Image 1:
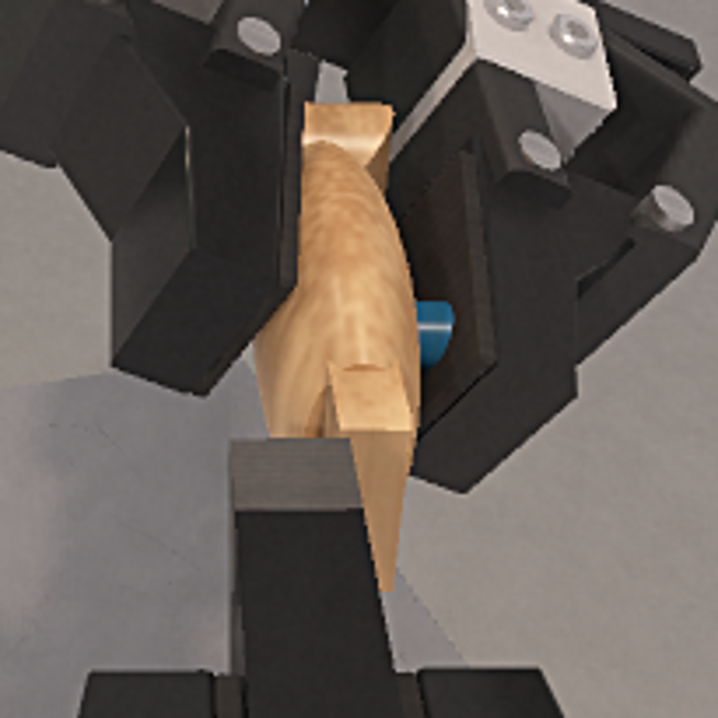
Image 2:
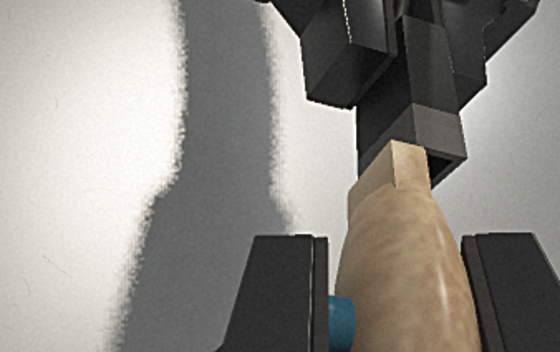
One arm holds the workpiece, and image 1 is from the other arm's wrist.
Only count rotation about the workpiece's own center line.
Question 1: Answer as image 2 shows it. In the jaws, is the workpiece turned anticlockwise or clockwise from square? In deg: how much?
22 degrees clockwise

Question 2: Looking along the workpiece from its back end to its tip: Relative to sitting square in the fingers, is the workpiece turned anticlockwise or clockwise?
Clockwise

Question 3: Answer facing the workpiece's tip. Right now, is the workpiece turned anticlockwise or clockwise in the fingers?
Anticlockwise

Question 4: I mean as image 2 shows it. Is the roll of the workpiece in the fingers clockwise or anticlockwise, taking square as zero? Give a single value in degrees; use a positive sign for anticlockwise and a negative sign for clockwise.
-22
